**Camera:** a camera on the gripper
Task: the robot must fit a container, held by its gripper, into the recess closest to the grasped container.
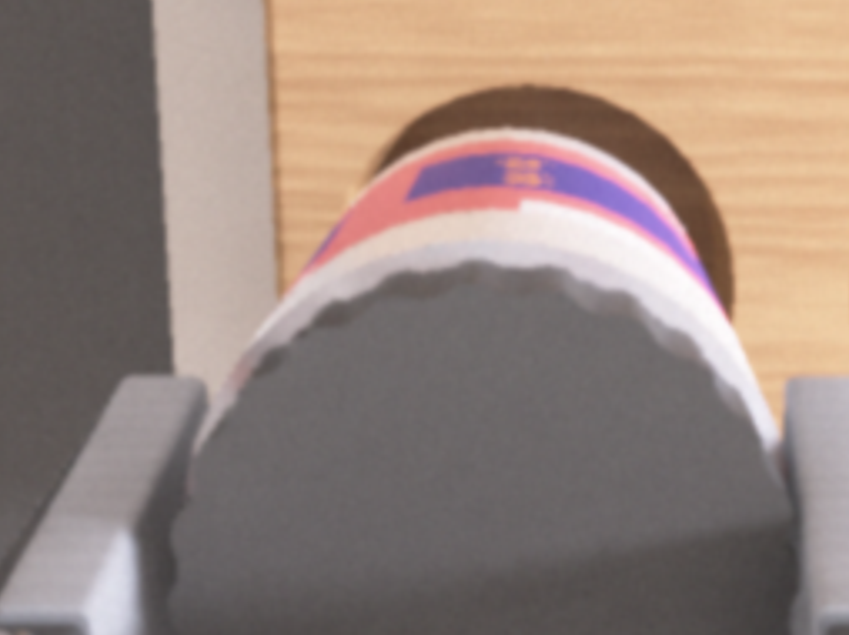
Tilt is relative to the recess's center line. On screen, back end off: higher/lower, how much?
Lower, 2°
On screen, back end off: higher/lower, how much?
Lower, 2°
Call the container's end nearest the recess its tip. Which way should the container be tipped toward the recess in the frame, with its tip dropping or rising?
dropping
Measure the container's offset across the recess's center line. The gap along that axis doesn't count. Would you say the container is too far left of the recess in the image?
Yes
